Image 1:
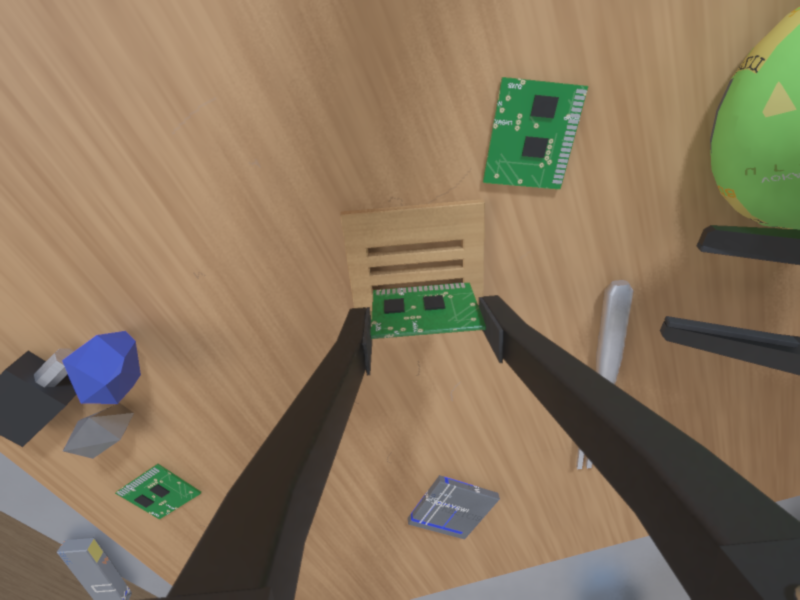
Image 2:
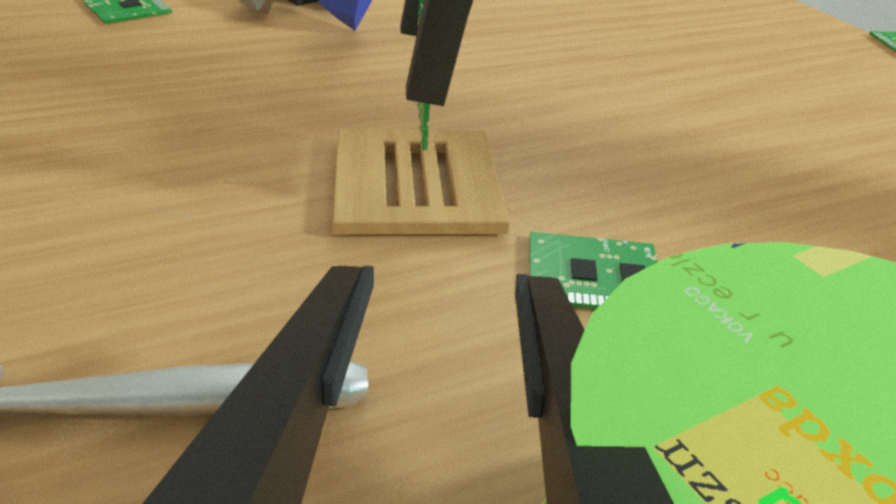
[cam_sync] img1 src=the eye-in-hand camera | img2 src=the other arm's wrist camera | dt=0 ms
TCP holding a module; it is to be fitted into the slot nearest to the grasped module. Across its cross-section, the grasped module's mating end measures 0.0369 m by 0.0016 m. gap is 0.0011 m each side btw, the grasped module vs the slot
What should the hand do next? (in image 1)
It's lined up and straight, so push it straight in.
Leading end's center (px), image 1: (421, 287)
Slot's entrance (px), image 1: (416, 268)
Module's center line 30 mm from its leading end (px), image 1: (427, 330)
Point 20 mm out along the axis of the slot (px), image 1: (419, 290)
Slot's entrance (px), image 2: (418, 171)
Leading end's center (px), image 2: (421, 120)
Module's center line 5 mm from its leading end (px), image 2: (421, 106)
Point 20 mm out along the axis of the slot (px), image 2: (420, 115)
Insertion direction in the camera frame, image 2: [-0.06, 0.79, 0.60]
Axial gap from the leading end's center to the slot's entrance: 1.84 cm
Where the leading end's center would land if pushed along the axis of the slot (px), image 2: (418, 172)
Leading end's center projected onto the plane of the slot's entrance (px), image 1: (418, 267)
